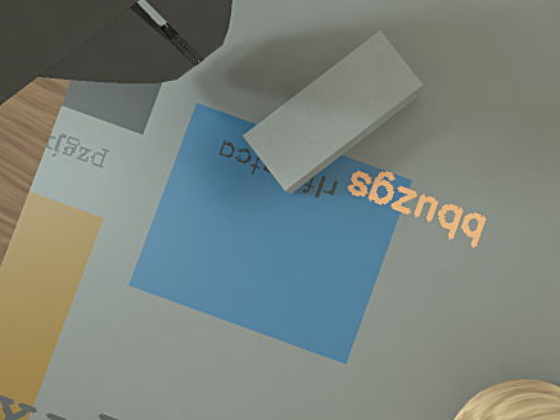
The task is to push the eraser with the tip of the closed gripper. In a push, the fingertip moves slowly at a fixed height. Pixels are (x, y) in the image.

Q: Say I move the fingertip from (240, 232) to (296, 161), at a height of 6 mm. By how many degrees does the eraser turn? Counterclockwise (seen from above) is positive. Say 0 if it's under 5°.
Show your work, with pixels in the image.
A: In the image, it goes mostly up.
The center of mass is at (334, 114).
The push's line passes through the center of mass.
Pushing up, through the center of mass, slides it with almost no turn.
Answer: 0
